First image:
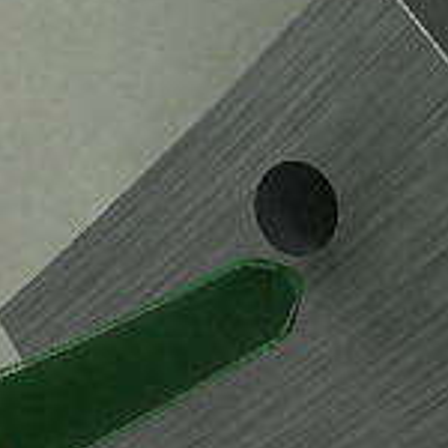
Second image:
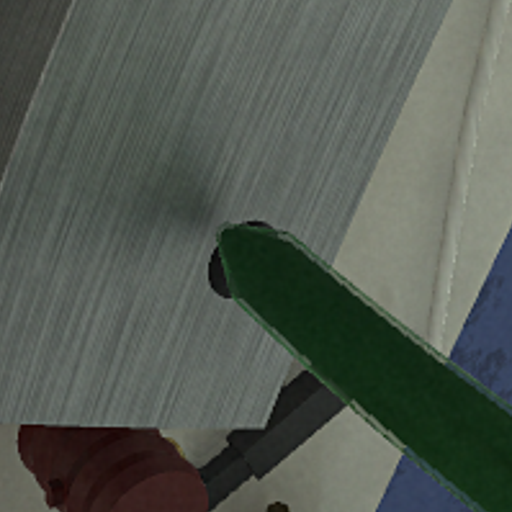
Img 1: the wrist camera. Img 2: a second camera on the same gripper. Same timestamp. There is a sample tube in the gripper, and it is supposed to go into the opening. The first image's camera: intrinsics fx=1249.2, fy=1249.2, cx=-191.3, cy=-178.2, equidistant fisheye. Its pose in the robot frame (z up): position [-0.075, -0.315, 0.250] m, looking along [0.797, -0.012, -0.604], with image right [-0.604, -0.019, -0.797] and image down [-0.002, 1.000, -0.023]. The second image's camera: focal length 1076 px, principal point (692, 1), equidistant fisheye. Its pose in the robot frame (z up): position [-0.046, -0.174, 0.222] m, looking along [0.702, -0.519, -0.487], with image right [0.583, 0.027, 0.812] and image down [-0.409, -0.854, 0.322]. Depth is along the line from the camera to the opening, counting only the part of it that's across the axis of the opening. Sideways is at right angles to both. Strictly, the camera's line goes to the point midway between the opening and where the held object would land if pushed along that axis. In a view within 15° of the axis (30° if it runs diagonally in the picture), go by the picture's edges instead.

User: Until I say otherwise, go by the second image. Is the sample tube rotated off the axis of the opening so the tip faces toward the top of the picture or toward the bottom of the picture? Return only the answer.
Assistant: Up

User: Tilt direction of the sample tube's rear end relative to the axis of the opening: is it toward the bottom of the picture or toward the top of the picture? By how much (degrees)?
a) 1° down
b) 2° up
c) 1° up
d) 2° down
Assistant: d

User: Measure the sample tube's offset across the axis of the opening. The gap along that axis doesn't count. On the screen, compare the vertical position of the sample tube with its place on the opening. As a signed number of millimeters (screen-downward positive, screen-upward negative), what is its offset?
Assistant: -1.1 mm

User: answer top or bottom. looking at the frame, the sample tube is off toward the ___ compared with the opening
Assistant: top

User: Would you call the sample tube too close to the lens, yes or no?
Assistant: Yes

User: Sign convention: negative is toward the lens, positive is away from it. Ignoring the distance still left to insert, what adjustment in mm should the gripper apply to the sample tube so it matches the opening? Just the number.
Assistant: 8.2

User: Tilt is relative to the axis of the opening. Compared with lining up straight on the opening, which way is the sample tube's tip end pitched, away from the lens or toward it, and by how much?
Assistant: Away from the lens, 2°

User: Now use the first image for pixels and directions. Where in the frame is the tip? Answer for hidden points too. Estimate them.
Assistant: (297, 279)

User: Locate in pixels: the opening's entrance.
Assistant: (295, 209)

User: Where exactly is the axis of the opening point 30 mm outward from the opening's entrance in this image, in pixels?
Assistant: (142, 270)

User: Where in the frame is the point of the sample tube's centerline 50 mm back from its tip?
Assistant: (18, 425)

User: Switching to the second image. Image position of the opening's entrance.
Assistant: (244, 260)

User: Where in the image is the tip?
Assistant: (224, 232)

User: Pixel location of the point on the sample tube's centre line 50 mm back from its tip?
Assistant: (499, 462)

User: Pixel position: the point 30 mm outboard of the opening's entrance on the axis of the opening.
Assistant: (393, 380)

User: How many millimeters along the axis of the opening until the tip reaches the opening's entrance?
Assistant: 1.9 mm

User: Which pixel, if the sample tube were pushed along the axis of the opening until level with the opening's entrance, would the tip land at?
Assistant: (216, 225)

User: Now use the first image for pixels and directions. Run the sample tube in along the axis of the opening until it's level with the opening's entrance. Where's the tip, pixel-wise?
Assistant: (305, 275)

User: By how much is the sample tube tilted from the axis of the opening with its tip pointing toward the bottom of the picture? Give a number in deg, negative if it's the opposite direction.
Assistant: -2

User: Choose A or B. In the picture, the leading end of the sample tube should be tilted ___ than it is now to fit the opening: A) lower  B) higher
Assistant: A

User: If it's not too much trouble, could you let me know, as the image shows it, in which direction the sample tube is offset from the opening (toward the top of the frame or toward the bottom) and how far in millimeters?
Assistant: Toward the bottom of the frame, 7.9 mm

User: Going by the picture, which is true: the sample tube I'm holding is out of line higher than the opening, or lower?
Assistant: lower
